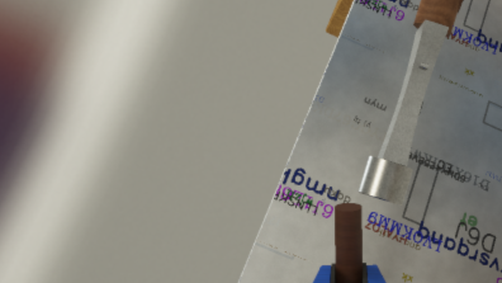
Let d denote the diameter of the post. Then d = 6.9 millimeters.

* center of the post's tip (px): (348, 207)
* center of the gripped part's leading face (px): (379, 199)
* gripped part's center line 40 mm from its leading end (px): (427, 43)
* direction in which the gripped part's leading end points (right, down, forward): [-0.30, 0.95, -0.09]
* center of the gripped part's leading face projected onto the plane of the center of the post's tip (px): (379, 211)
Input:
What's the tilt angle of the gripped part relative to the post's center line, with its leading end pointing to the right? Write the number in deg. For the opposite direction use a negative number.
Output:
-18
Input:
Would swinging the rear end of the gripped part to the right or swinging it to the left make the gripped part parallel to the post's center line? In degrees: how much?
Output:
left, 18 degrees
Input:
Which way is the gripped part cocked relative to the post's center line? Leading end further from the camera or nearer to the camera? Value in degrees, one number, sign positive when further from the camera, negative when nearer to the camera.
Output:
-17
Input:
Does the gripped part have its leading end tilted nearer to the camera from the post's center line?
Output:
yes
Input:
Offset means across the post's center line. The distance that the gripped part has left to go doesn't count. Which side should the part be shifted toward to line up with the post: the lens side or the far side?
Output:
the far side
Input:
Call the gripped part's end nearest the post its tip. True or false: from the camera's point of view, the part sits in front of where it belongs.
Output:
True
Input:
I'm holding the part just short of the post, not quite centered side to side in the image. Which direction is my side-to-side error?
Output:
Rightward.
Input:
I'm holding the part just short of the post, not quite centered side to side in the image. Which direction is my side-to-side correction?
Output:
Leftward.
